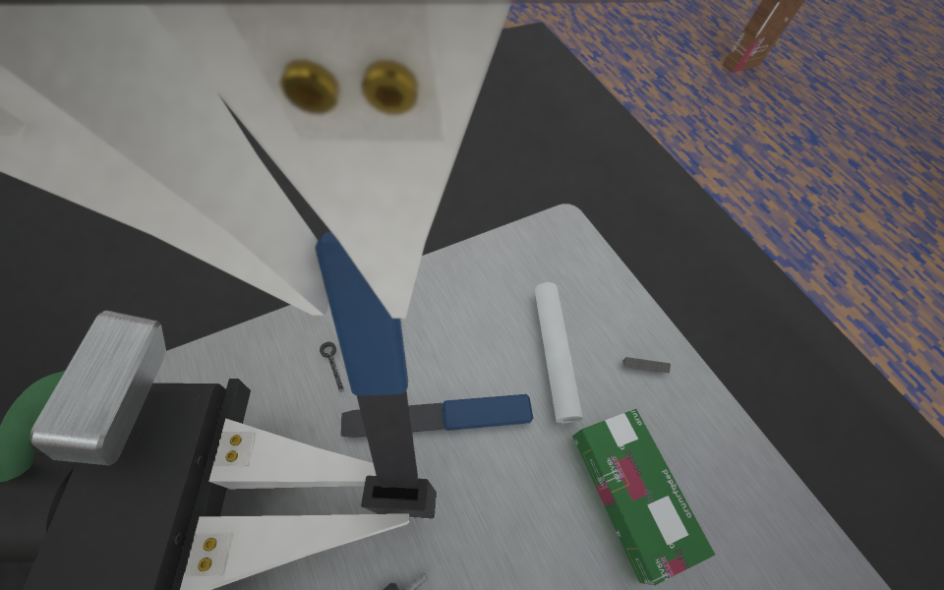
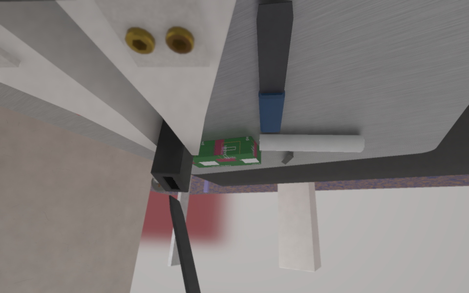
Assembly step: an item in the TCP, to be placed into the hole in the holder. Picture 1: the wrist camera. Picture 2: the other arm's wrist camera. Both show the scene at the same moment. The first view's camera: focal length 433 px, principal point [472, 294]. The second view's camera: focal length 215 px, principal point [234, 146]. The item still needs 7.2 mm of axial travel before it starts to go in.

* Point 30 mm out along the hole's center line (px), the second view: [160, 243]
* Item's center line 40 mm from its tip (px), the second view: [191, 279]

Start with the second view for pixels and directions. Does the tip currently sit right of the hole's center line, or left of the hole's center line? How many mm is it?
Right, 2.9 mm

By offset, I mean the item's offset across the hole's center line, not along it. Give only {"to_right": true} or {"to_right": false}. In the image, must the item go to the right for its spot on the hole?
{"to_right": false}
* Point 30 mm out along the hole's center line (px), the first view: [382, 483]
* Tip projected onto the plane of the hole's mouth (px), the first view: [401, 488]
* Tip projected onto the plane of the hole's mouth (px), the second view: [176, 185]

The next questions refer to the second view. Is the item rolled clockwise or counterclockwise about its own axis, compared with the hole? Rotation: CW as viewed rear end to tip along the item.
Counterclockwise

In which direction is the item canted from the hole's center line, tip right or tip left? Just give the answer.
Left

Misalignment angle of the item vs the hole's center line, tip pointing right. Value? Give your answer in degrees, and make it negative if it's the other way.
-20
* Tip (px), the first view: [399, 486]
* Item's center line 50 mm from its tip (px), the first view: [387, 422]
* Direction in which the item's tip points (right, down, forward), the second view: [-0.32, -0.85, 0.43]

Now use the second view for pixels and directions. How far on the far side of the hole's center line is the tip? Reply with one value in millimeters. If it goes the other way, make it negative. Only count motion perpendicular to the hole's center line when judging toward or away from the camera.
2.4

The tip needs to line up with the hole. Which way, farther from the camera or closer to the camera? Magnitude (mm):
Closer, 2.4 mm
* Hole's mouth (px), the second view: [171, 183]

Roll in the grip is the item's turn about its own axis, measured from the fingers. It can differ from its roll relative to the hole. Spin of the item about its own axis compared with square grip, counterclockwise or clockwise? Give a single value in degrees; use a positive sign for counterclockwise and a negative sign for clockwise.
7
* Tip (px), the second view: [174, 198]
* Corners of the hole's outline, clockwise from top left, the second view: [161, 176], [171, 177], [179, 190], [171, 189]
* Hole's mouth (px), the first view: [394, 492]
